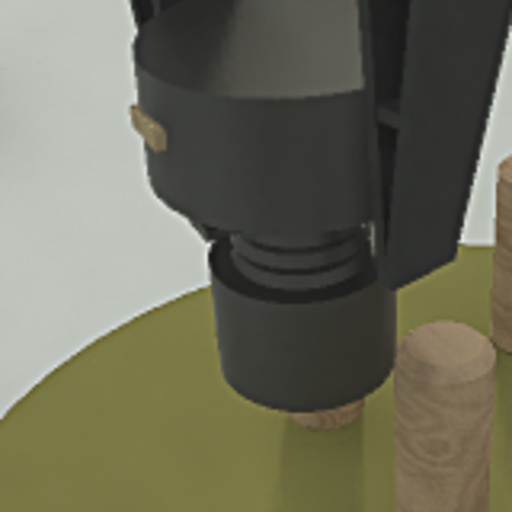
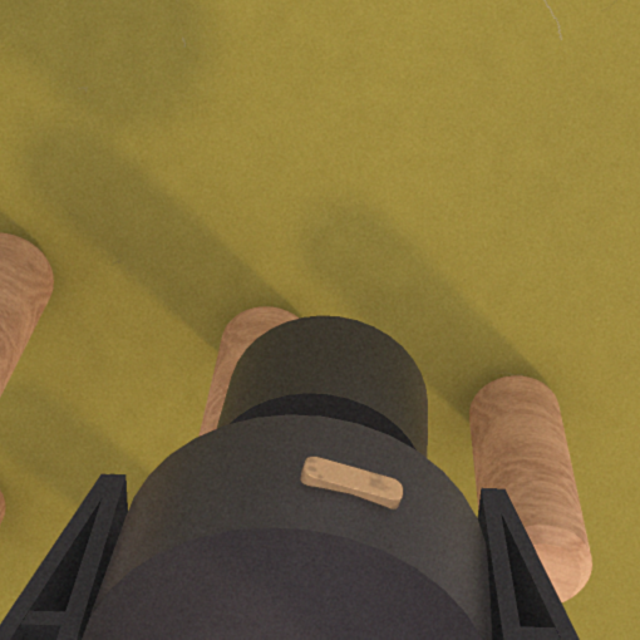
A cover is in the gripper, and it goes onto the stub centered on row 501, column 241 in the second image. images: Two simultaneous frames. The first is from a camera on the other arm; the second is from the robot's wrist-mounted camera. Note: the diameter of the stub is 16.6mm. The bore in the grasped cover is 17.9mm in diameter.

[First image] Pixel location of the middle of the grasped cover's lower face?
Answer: (308, 356)

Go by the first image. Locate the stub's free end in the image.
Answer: (445, 343)

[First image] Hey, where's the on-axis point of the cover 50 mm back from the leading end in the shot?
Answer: (292, 64)

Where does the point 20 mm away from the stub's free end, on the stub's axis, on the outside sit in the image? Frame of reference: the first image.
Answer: (447, 235)

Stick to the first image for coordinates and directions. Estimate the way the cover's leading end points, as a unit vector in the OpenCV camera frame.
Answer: [-0.01, 0.70, 0.71]

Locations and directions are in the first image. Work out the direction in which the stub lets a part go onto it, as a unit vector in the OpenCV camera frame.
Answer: [0.00, 0.73, 0.68]

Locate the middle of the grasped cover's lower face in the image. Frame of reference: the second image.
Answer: (328, 402)

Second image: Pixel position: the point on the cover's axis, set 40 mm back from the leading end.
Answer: (300, 595)

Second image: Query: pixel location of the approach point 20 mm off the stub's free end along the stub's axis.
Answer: (226, 595)

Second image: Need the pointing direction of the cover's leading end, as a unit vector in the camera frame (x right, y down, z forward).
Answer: [0.03, -0.46, 0.89]

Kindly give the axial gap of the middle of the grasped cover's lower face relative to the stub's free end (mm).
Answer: 0.7 mm

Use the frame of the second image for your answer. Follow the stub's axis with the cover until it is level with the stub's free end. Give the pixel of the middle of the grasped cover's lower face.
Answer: (328, 399)

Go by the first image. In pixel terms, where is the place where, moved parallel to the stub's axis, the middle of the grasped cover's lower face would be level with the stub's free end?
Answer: (308, 360)

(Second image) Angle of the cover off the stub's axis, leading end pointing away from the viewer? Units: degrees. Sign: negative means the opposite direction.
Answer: 1

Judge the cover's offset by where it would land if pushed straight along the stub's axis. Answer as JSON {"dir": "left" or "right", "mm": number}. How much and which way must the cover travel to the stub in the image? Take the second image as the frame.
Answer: {"dir": "left", "mm": 10.4}

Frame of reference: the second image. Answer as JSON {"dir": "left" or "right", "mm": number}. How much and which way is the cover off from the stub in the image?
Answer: {"dir": "right", "mm": 10.4}

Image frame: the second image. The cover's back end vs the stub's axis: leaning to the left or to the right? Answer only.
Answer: Left

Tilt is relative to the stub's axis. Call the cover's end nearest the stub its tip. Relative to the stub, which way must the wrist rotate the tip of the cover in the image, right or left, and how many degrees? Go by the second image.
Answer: Left, 2 degrees

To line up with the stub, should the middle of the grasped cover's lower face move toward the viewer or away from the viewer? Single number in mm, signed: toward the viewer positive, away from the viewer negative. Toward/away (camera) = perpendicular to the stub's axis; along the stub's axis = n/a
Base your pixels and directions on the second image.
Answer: -19.6

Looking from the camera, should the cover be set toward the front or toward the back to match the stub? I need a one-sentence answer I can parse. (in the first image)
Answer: It should be set toward the back.

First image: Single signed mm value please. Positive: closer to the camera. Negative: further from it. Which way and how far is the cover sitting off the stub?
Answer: 3.8

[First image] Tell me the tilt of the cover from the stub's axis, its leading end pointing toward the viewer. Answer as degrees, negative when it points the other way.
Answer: -2
